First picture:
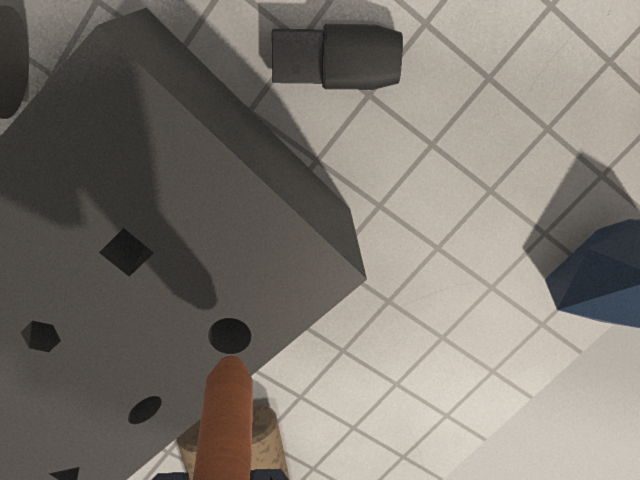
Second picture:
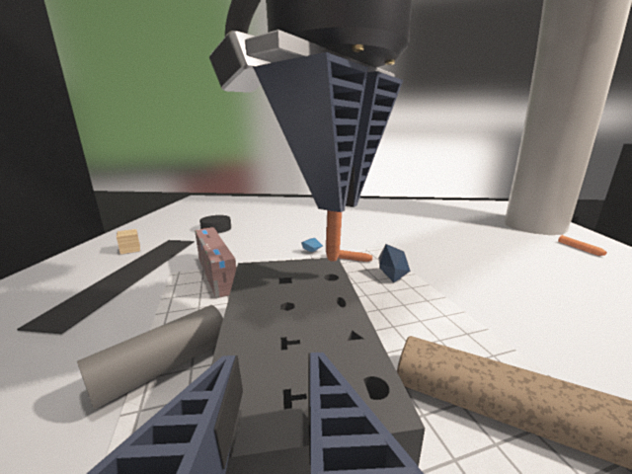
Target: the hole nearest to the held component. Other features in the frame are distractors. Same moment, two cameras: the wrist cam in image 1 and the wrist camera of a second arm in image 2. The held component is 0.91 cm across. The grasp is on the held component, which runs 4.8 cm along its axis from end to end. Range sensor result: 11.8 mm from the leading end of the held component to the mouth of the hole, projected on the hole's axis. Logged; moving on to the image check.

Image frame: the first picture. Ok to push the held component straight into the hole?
No. Tilt the held component's rear end 2 degrees left, pivoting on its tip. Move the held component 1.2 mm left and 0.7 mm away from the camera. Then slide it straight in.
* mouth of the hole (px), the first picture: (229, 336)
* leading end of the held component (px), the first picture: (230, 366)
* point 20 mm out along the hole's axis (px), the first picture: (220, 395)
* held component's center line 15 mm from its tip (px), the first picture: (226, 417)
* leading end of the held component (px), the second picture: (332, 259)
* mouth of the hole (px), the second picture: (331, 277)
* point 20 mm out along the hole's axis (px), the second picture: (332, 248)
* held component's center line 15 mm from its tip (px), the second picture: (333, 236)
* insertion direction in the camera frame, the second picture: [-0.01, 0.94, 0.35]
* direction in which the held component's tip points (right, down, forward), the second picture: [-0.03, 0.95, 0.32]
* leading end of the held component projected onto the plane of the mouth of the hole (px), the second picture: (331, 276)
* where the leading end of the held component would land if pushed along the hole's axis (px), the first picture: (235, 334)

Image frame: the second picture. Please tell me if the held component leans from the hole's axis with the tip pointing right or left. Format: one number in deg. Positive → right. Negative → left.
-2
